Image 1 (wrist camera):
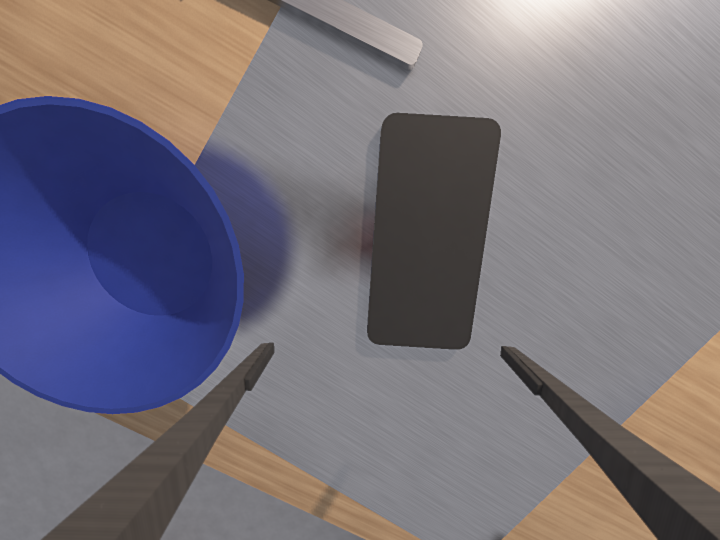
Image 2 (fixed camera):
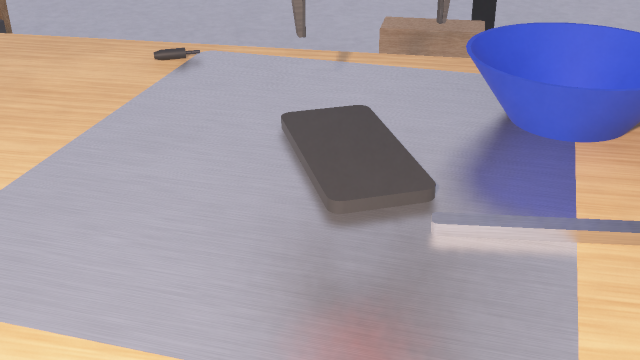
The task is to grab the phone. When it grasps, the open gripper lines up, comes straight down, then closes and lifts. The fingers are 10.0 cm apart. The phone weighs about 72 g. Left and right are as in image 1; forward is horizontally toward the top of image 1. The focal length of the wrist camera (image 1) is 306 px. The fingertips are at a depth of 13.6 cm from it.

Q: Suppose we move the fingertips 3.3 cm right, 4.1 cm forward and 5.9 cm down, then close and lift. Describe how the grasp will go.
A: The fingers miss it, and close on air.

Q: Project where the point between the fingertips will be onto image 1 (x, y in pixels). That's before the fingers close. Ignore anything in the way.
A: (436, 240)
